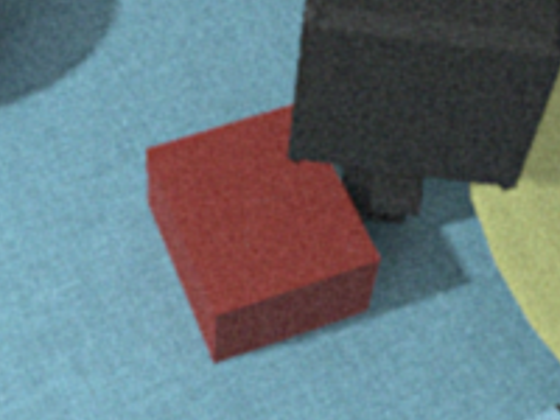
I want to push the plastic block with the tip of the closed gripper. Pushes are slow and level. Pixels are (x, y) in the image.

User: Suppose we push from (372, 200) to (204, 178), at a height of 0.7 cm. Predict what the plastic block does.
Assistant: It slides, and turns counterclockwise by about 45° (seen from above).
